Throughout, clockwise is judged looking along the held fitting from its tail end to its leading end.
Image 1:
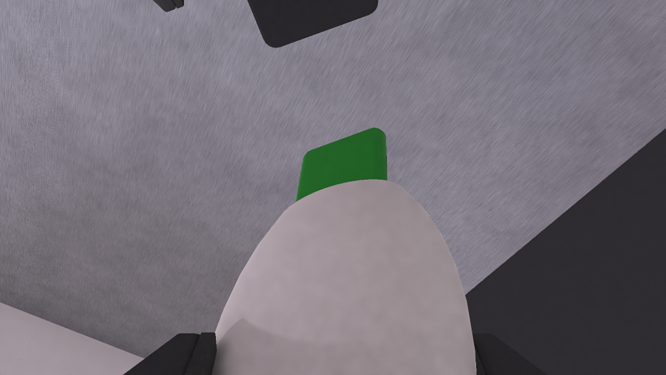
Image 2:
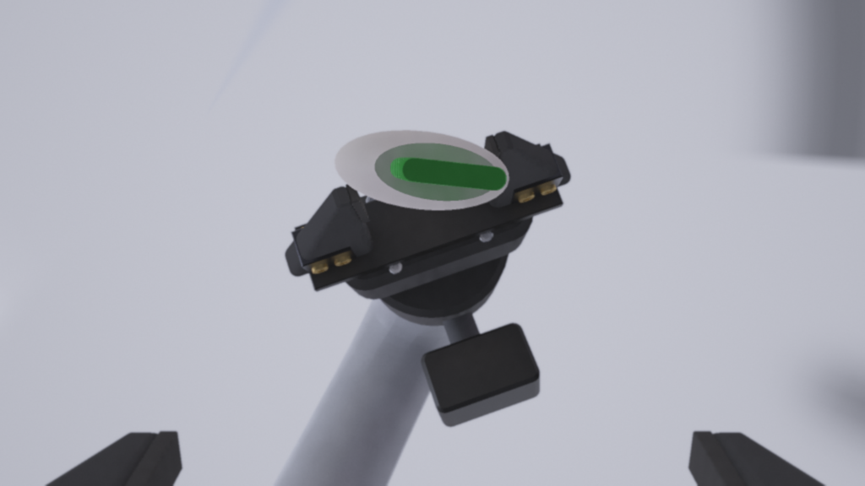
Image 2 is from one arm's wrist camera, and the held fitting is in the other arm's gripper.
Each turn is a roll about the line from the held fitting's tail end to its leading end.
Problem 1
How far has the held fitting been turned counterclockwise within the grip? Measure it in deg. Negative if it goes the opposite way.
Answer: +25
